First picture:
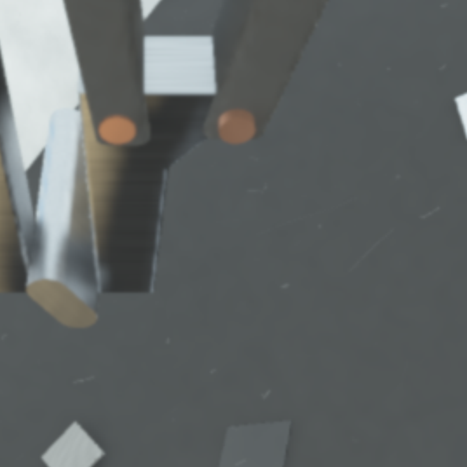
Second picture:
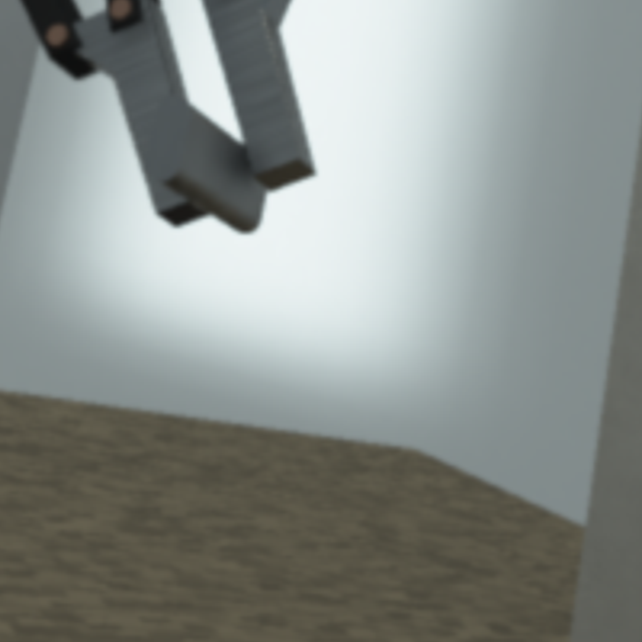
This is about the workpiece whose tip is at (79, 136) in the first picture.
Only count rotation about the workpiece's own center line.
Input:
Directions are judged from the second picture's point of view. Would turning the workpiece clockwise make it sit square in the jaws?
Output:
no

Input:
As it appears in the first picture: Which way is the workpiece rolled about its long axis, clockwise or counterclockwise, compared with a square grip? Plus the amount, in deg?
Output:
counterclockwise, 29°
